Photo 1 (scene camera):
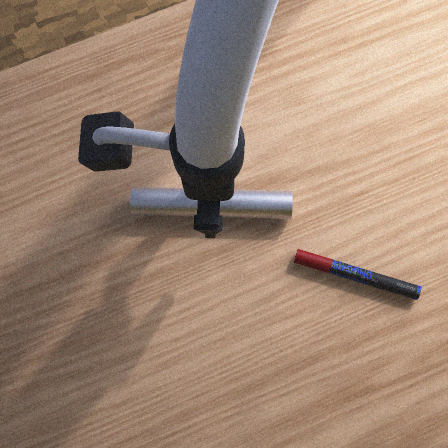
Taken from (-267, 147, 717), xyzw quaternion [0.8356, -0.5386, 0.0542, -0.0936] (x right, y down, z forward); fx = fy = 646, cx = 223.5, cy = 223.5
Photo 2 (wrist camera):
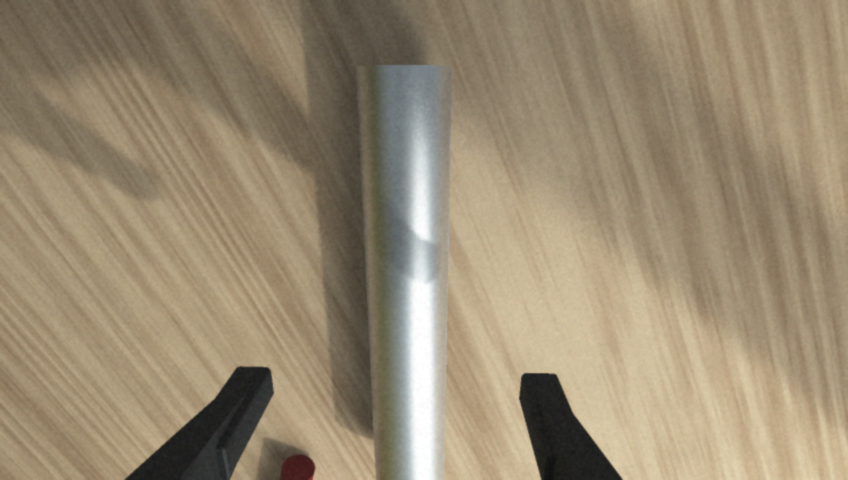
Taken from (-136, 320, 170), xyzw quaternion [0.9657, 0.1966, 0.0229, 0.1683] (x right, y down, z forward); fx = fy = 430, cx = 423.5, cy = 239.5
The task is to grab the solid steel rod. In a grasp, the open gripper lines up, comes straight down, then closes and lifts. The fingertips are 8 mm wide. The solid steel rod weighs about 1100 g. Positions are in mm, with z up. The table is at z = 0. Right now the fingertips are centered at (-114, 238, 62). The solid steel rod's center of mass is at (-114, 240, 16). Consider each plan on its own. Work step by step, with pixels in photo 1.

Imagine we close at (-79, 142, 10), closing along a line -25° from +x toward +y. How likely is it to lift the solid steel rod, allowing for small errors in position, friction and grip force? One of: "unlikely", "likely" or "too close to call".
Open fingertips: (278, 233) and (328, 190)
Their height above the table: 10 mm
Way in: clear.
The fingers overlap it by 13 mm from their tips.
They only catch its edge, so the first finger pushes it aside.
Answer: unlikely

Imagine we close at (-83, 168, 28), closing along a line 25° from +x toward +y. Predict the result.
Open fingertips: (281, 169) and (283, 235)
Their height above the table: 28 mm
Way in: clear.
The fingers overlap it by 4 mm from their tips.
They meet a corner or a slope.
That's too steep for friction to hold.
Answer: It slips out of the fingers as they lift.
